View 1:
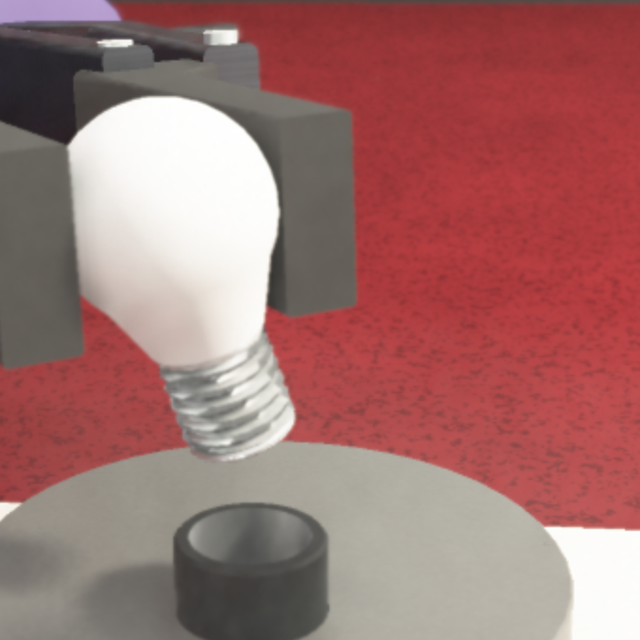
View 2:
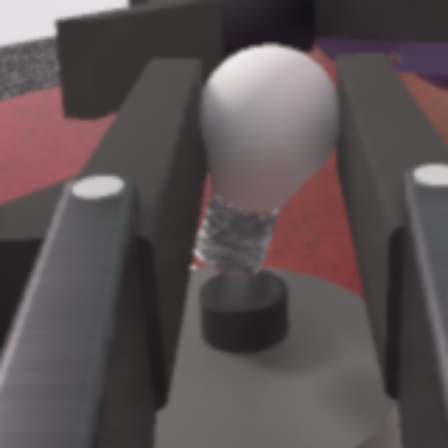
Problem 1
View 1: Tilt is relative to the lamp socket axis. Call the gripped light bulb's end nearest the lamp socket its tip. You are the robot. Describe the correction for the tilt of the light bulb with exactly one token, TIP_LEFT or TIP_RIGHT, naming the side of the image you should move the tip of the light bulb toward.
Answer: TIP_LEFT
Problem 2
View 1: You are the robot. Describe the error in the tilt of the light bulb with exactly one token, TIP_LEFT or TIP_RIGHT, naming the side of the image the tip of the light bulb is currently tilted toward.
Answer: TIP_RIGHT
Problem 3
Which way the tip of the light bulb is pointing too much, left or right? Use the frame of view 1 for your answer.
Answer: It points too much to the right.
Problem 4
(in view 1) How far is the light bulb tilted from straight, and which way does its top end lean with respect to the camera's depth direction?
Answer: 6.8 degrees, top end toward the camera
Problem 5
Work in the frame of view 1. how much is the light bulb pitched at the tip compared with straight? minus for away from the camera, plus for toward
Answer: -6.8°
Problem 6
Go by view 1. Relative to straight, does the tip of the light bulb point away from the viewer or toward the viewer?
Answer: away
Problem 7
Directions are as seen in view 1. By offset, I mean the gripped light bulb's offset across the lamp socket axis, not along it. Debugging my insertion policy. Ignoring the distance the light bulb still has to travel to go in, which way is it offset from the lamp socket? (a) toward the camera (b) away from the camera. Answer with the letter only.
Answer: b
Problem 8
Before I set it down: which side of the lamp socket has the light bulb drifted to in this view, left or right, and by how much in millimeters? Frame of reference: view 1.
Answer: Left, 0.6 millimeters
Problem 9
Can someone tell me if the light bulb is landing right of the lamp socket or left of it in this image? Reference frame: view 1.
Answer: It's landing left of it.
